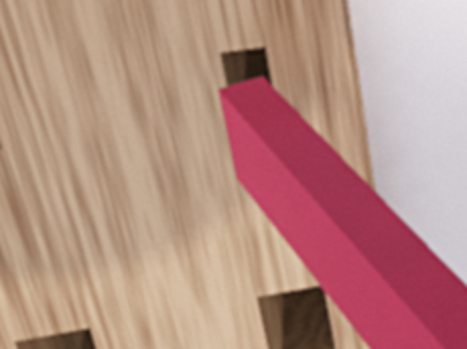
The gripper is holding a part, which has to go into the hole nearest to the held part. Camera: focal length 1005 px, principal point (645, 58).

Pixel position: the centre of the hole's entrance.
(251, 93)
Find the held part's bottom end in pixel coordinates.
(246, 124)
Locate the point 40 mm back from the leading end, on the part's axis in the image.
(392, 292)
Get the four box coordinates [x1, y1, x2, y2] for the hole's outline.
[219, 46, 281, 138]
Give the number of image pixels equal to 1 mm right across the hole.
8.0
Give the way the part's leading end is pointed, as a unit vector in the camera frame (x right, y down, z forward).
[-0.63, -0.36, 0.69]
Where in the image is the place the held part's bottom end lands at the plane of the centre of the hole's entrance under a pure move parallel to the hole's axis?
(250, 88)
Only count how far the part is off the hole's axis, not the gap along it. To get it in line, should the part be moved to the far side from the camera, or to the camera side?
To the far side from the camera, 1 mm.
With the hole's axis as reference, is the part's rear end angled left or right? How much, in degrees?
right, 21.3 degrees
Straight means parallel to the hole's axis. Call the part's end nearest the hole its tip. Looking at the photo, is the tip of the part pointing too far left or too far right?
It's pointing too far left.
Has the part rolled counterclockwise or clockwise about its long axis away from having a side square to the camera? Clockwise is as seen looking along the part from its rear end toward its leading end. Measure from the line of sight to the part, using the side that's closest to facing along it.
clockwise
